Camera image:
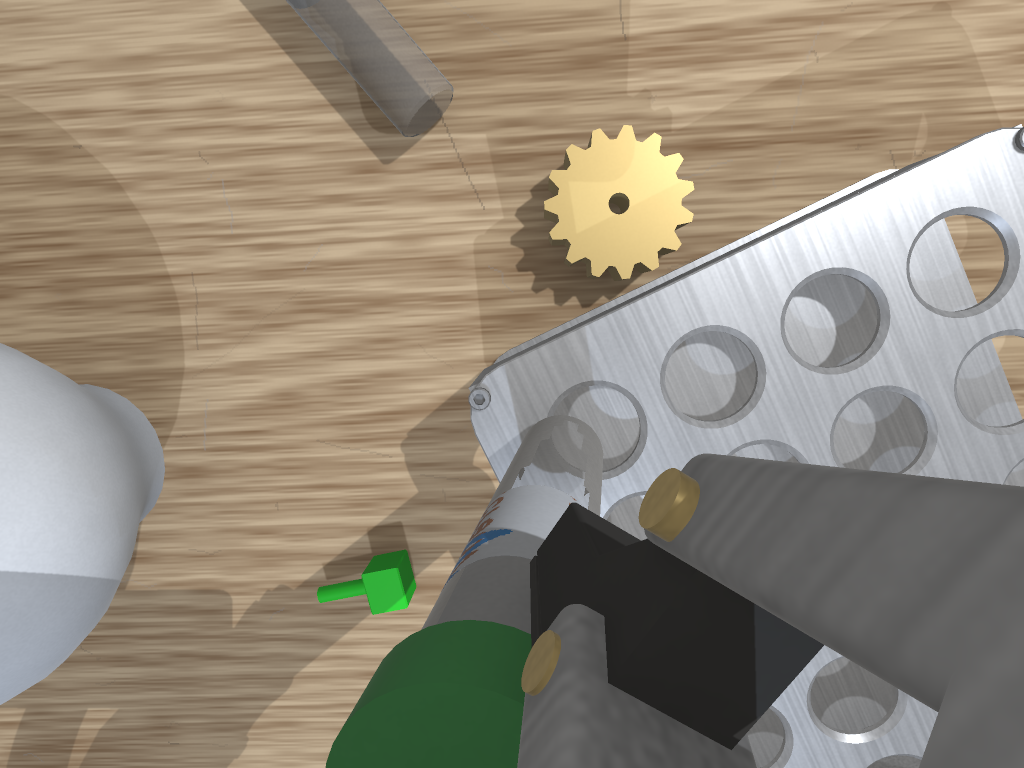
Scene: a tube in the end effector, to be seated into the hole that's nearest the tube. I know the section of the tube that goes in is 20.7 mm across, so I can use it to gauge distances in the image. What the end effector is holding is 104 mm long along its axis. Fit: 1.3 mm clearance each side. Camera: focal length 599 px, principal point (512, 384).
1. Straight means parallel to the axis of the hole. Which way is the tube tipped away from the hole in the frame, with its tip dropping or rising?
rising

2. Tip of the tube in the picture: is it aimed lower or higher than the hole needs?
higher

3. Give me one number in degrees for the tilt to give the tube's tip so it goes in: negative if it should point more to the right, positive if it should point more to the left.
+7°

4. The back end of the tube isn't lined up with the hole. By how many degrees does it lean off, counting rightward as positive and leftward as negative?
-7°

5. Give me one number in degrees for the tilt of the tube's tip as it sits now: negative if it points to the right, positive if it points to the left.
-7°

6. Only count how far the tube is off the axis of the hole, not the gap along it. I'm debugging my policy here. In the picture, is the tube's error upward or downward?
Downward

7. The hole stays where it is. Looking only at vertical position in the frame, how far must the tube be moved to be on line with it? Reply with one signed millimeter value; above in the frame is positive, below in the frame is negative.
+5.1 mm

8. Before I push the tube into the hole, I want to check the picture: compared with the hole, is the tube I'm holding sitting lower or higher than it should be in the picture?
lower

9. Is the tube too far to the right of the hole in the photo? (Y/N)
N
